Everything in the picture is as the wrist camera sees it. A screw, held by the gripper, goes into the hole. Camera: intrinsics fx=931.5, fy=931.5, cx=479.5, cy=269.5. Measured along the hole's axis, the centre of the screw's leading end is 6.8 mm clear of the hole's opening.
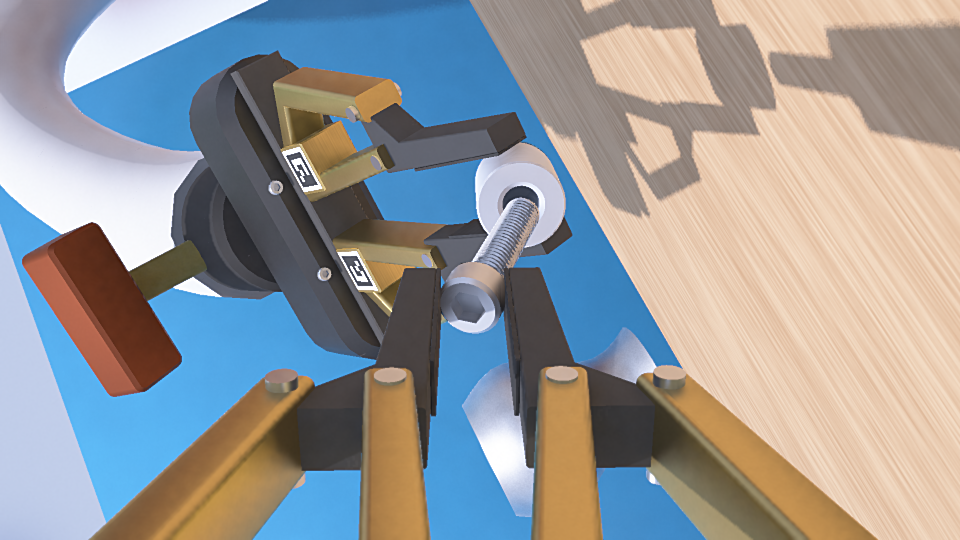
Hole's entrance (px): [521, 205]
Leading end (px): [523, 212]
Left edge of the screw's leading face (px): [506, 210]
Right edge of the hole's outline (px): [540, 205]
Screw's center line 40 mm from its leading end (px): [468, 307]
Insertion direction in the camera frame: [-0.02, -0.30, 0.95]
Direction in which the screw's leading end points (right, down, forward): [0.30, -0.49, 0.82]
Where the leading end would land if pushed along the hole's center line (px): [521, 205]
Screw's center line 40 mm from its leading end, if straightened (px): [536, 266]
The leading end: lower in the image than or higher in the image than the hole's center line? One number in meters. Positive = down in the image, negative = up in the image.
0.0001
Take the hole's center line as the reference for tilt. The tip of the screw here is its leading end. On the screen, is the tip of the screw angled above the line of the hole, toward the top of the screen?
Yes
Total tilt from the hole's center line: 22.5°
